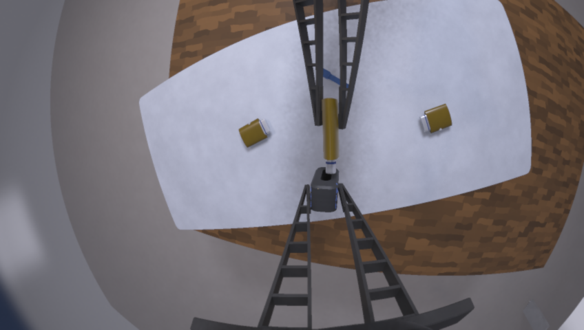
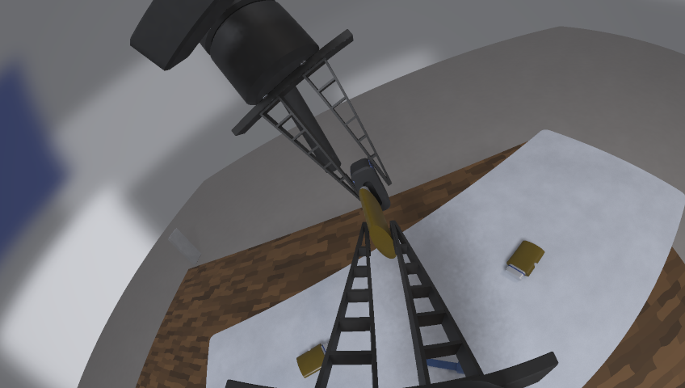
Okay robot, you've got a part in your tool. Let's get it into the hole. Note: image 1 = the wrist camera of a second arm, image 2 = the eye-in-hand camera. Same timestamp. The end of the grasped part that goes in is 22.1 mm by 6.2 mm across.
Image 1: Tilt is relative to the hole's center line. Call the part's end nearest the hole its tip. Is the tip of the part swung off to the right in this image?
Yes.
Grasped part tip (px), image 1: (331, 170)
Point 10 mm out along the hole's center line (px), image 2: (374, 202)
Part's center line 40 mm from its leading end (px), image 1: (330, 106)
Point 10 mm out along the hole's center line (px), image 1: (327, 159)

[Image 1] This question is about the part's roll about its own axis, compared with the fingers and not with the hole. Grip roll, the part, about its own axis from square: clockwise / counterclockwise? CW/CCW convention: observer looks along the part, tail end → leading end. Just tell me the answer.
Counterclockwise
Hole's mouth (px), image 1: (326, 174)
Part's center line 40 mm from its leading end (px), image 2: (382, 239)

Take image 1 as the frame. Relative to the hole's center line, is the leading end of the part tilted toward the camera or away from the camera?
Toward
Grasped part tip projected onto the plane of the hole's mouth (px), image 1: (331, 175)
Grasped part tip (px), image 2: (369, 198)
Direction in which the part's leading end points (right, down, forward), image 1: [0.04, 0.98, 0.18]

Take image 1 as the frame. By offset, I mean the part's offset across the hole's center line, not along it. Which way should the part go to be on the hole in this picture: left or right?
left

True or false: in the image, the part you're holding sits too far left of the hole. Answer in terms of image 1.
False
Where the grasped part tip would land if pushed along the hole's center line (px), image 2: (368, 195)
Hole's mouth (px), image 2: (372, 194)
